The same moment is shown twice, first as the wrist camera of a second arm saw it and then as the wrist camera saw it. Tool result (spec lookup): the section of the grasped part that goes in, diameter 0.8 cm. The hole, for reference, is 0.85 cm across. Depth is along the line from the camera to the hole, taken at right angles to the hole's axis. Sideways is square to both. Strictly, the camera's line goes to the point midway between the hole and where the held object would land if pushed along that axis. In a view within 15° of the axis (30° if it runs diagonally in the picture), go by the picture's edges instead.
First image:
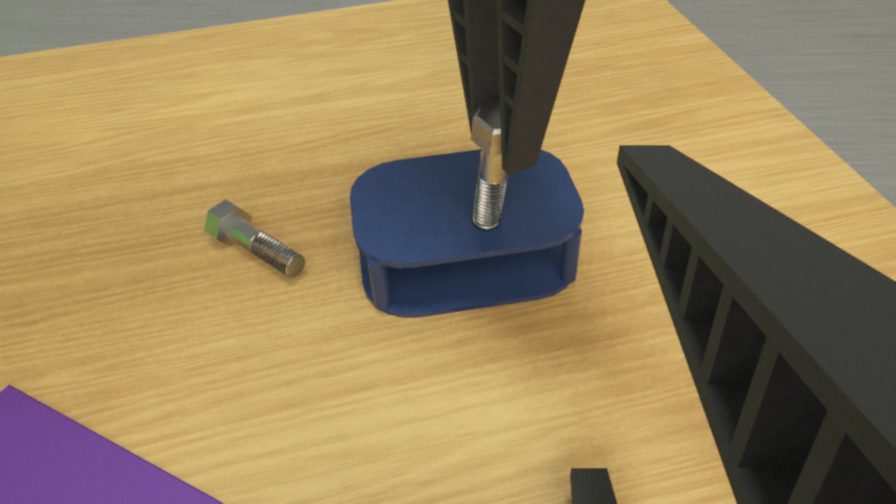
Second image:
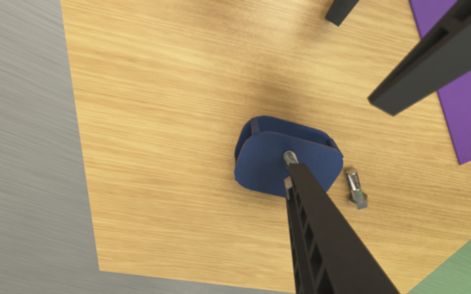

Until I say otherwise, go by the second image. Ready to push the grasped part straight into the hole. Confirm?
No. Tilt the grasped part's back end 8° away from the camera, pivoting on its tip. Then push it straight in.
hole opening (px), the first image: [486, 221]
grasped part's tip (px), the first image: [486, 219]
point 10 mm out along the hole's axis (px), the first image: [486, 193]
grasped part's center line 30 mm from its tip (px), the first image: [498, 138]
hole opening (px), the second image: [288, 155]
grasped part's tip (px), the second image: [288, 156]
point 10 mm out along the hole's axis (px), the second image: [291, 165]
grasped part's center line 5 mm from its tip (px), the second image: [290, 160]
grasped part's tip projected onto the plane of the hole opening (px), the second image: [288, 155]
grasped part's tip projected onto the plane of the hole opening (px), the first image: [486, 221]
